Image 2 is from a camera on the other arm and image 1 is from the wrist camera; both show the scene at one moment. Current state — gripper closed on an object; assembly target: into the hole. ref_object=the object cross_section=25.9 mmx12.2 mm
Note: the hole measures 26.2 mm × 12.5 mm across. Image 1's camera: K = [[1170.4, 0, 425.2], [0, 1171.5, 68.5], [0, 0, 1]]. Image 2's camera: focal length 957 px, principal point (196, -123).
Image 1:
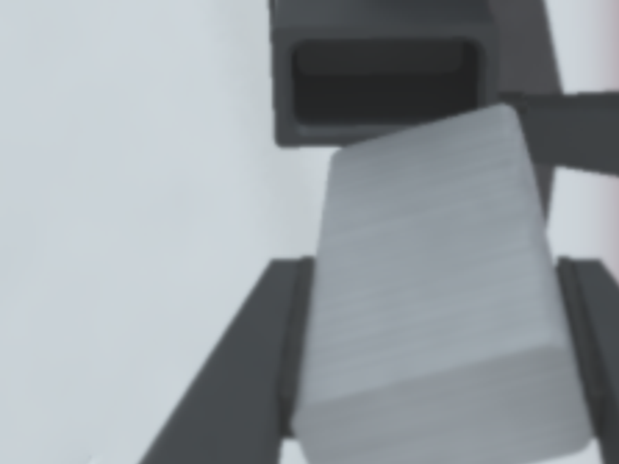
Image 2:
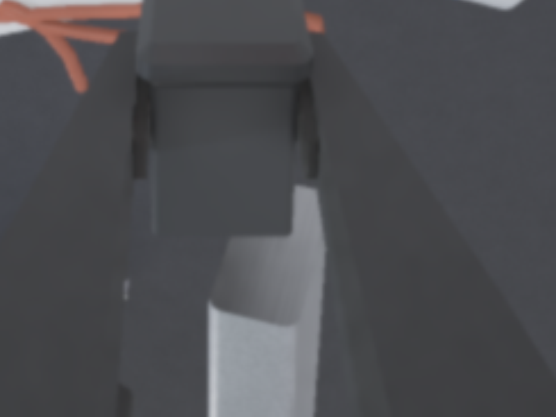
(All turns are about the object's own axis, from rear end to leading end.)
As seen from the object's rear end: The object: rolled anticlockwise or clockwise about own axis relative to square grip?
anticlockwise
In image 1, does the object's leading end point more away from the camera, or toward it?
away
